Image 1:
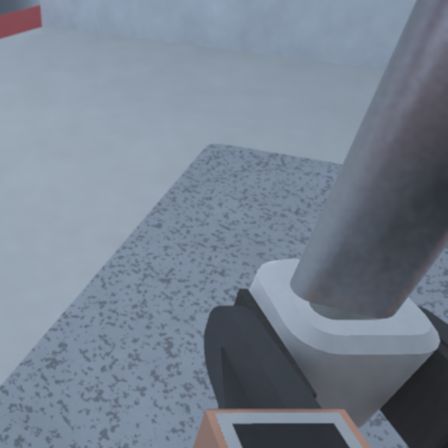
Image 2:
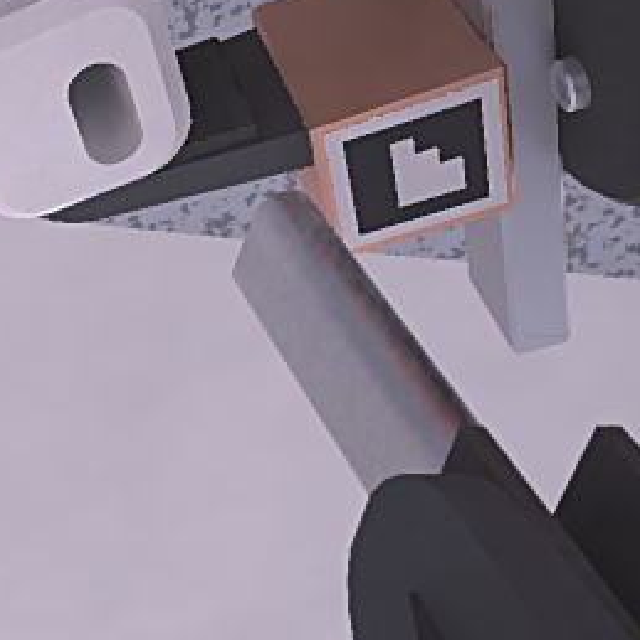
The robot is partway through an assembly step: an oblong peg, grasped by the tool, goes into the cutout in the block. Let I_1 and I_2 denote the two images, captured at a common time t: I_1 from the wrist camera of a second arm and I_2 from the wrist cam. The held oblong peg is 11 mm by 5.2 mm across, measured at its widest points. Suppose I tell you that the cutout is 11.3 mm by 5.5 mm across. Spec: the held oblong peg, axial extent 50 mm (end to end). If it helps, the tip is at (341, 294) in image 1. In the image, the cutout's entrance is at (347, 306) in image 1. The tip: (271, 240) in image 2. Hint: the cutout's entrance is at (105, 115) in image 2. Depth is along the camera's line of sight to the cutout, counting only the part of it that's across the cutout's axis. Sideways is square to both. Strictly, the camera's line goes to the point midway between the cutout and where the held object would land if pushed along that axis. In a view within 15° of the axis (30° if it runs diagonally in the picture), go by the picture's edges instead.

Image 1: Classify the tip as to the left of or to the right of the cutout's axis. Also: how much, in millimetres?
Left, 1.4 mm
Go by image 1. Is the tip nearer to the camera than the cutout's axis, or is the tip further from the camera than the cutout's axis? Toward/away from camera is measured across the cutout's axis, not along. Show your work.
Image 1: tip at (341, 294), cutout at (347, 306)
Image 2: tip at (271, 240), cutout at (105, 115)
Let g be the gap along the axis, d the offset away from image 1's camera, and s the offset to the right in image 1
s ≈ -1.4 mm
In image 1 it looks 1.0 mm out along the axis: 0.8 g + 0.59 d + 0.01 s = 1.0
In image 2 it looks 16.6 mm out along the axis: 0.56 g - 0.65 d - 0.51 s = 16.6
Solving: g = 11.8 mm, d = -14.3 mm
Final answer: Nearer
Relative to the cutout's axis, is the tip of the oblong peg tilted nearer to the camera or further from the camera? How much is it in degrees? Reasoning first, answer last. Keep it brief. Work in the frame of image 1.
If it were straight, the oblong peg would be seen about 55° from end-on
It's seen about 49° from end-on
Its back end leans 55 - 49 = 6° nearer to the camera, so its tip points further from the camera
Final answer: Further, 6°
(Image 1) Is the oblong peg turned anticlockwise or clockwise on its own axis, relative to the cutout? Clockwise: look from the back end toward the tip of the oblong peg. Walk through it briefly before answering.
Across its tip, its midline runs from (290, 282) to (396, 307)
Matched to the cutout, that would run from (294, 297) to (388, 291)
So it's rolled about 27° clockwise
Final answer: Clockwise
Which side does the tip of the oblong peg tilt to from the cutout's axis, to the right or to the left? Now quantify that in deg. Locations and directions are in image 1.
Right, 1°
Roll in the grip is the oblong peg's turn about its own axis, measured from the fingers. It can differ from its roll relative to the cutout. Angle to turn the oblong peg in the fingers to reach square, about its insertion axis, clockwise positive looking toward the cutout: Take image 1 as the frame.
-2°
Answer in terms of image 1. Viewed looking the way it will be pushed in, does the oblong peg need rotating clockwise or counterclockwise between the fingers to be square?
counterclockwise
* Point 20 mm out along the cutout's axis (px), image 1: (421, 195)
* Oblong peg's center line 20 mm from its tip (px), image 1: (430, 142)
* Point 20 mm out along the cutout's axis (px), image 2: (168, 241)
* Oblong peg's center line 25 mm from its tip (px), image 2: (414, 450)
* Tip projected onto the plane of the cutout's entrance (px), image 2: (227, 169)
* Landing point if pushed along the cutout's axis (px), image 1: (303, 355)
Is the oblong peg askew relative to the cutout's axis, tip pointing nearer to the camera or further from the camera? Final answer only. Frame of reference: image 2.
Nearer
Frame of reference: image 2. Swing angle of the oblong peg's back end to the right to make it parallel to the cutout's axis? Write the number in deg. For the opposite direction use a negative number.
-2
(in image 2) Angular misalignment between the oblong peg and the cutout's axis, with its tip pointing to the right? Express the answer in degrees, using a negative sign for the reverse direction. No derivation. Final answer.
-2
